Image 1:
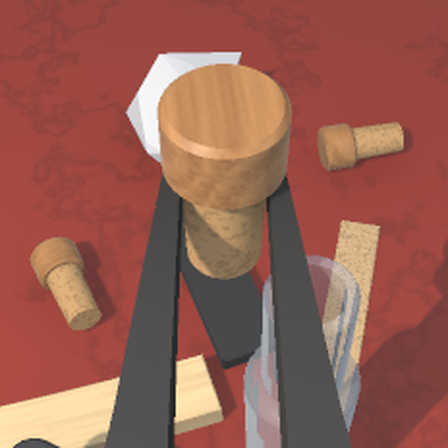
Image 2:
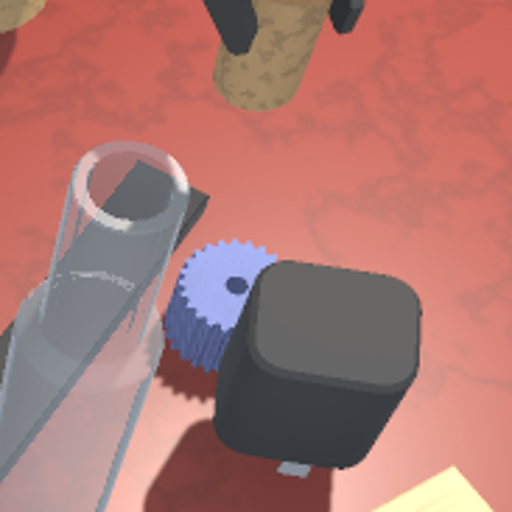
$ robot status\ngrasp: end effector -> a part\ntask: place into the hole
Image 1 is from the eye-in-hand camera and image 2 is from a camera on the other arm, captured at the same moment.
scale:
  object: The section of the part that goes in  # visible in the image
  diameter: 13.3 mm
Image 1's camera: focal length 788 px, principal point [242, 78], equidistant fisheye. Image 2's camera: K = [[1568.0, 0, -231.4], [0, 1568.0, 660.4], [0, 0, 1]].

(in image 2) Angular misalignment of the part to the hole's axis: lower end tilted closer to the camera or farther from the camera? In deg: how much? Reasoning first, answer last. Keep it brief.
Lower end at [256, 78]
10 mm back along its center line: [272, 26]
If it were straight, that would be at [274, 25]
The difference has a component of 1.2 px closer to the camera
At about 5.29 px/mm, that's 1.2 / 5.29 = 0.2 mm
Its top leans asin(0.2 / 10) = 1° that way, so its lower end points farther from the camera
=> 1 degree farther
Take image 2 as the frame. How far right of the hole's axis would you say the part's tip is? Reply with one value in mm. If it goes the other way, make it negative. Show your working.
Lower end at [256, 78], hole at [130, 185]
Gap along the axis ≈ 17.9 mm
Pushed straight in, it lands at [225, 162]
Its miss has a component of 84.2 px right
Scale that way ≈ 6.47 px/mm
Offset = 84.2 / 6.47 = 13.0 mm
=> 13.0
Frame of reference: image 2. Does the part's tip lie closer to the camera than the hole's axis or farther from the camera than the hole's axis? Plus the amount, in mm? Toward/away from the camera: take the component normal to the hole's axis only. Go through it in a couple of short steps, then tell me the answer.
Image 2: lower end at [256, 78], hole at [130, 185]
Image 1: lower end at [224, 248], hole at [311, 294]
Let g be the gap along the axis, d the offset away from image 2's camera, and s the offset to the right in image 2
s ≈ 13.0 mm
In image 2 it looks 18.4 mm out along the axis: 0.67 g + 0.74 d - 0.03 s = 18.4
In image 1 it looks 6.3 mm out along the axis: 0.52 g - 0.79 d + 0.33 s = 6.3
Solving: g = 17.9 mm, d = 9.2 mm
=> 9.2 mm farther
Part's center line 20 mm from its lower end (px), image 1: [224, 171]
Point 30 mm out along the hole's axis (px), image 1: [321, 196]
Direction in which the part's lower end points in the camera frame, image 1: [-0.02, 0.73, 0.68]
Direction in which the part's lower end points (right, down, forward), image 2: [0.05, 0.39, 0.92]
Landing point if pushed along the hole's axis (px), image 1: [227, 301]
